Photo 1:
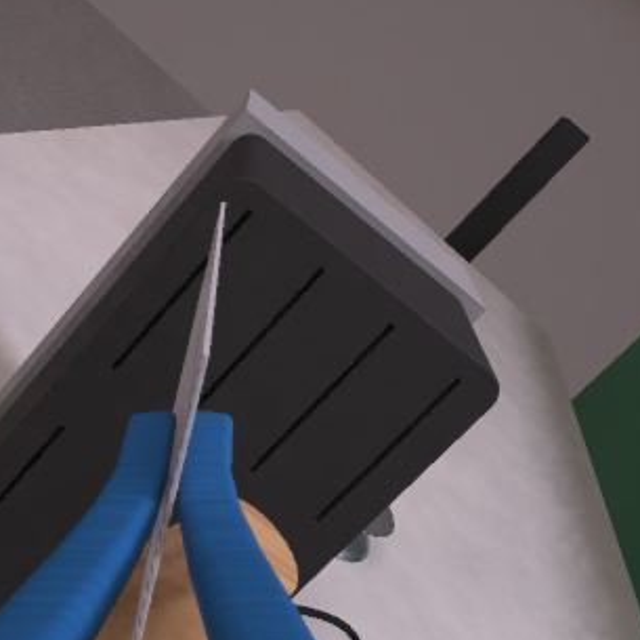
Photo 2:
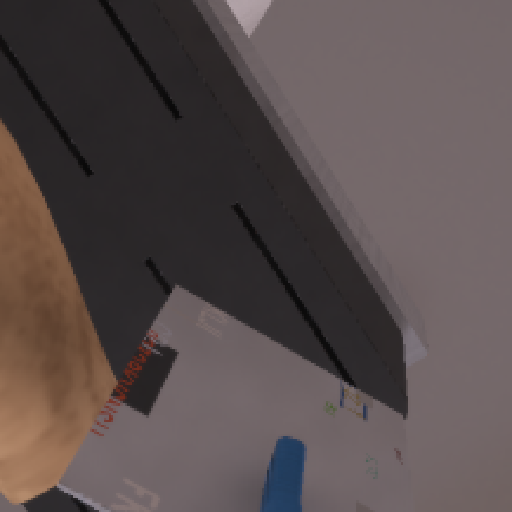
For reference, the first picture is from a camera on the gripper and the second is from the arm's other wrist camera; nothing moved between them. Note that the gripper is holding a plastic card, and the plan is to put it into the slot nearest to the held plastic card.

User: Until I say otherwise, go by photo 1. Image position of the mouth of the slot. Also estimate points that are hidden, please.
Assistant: (179, 292)

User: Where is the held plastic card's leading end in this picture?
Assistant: (197, 313)

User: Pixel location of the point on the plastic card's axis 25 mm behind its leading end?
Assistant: (191, 356)

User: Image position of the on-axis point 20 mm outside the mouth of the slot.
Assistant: (169, 325)

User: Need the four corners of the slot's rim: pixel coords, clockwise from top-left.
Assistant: (245, 211), (250, 215), (116, 369), (112, 365)

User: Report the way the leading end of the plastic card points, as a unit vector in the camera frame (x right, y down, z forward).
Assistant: [0.00, -0.27, 0.96]

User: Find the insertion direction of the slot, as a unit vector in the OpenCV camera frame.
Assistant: [0.04, -0.31, 0.95]

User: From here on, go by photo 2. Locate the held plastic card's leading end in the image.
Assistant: (290, 352)

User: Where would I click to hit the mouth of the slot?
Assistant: (303, 311)

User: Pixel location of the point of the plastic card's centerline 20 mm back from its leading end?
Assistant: (284, 389)

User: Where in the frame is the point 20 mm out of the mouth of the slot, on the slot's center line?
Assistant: (296, 337)

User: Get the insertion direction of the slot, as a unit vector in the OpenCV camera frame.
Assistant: [0.03, -0.22, 0.97]

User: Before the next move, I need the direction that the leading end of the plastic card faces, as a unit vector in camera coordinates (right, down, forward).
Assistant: [0.00, -0.27, 0.96]

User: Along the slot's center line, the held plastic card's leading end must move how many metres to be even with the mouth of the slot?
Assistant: 0.013 m

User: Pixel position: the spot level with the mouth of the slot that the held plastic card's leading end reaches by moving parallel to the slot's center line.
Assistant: (296, 335)

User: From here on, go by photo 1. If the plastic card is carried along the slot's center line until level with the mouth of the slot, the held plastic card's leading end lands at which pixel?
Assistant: (202, 292)

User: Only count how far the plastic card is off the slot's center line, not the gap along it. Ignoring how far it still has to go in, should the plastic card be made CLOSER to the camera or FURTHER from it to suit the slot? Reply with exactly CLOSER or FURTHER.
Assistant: FURTHER

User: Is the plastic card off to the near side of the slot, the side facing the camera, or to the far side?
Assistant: near

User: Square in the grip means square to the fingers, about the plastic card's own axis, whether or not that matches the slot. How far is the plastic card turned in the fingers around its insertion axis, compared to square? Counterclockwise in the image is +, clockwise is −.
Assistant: -13°

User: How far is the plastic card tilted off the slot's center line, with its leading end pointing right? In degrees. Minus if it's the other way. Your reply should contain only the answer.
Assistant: -1

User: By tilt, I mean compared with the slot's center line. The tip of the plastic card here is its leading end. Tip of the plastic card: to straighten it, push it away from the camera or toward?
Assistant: Toward

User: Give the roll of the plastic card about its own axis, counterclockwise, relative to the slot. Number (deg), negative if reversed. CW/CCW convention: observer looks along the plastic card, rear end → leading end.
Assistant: 26

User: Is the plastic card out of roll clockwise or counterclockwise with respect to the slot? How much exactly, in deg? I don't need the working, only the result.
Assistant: counterclockwise, 26°
